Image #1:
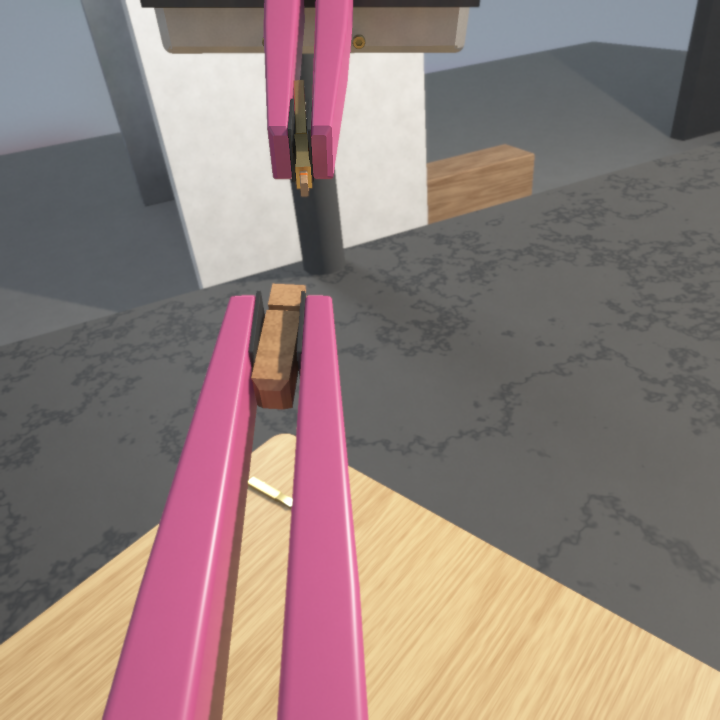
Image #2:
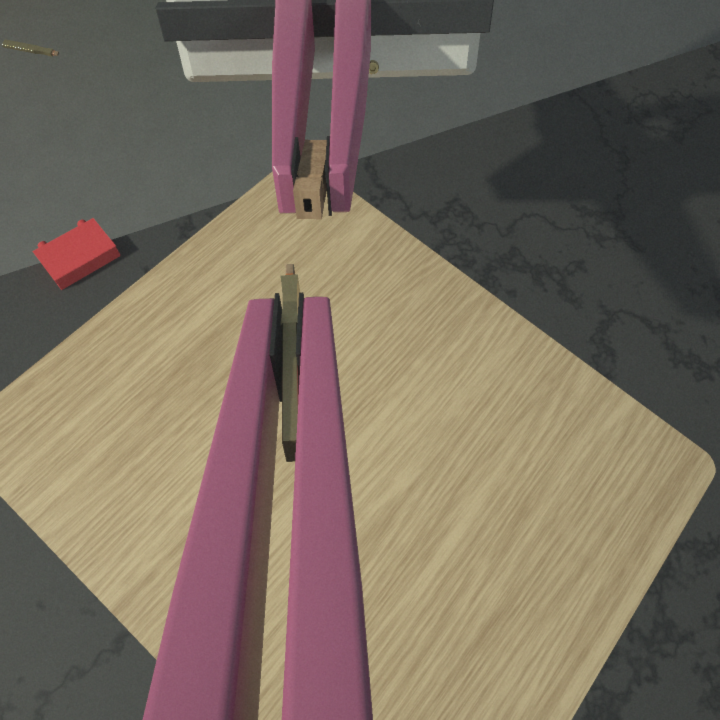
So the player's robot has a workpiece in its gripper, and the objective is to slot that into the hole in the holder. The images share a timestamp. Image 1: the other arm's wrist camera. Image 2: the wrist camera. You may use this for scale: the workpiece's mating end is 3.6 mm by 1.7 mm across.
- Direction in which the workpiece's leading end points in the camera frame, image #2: [-0.08, -0.76, 0.65]
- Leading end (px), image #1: [304, 189]
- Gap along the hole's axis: 29 mm
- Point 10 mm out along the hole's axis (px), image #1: [297, 265]
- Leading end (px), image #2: [290, 270]
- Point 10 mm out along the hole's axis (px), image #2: [302, 231]
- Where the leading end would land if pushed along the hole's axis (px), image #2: [308, 187]
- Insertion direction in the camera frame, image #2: [0.07, -0.77, 0.64]
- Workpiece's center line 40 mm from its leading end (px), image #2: [292, 434]
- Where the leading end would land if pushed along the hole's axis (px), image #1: [285, 280]
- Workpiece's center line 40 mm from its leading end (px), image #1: [299, 97]
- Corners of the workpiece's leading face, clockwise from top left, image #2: [285, 264], [293, 263], [295, 276], [287, 277]
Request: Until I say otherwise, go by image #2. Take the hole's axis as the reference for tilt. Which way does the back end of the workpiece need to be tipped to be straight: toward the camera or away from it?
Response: The back end needs to be tipped away from the camera.
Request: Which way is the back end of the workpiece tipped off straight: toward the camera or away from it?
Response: The back end is tipped toward the camera.
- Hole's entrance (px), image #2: [307, 205]
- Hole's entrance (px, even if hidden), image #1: [290, 299]
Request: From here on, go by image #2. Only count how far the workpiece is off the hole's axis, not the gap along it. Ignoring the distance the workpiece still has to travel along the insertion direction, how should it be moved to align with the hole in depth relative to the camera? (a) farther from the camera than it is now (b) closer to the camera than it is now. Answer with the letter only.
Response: a
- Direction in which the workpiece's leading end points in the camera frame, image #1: [0.09, 0.78, -0.62]
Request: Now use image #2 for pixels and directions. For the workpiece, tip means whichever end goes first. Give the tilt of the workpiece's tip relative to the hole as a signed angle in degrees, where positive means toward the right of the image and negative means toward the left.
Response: -8.3°
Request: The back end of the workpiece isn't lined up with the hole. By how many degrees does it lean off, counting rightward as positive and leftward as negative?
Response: +8.3°
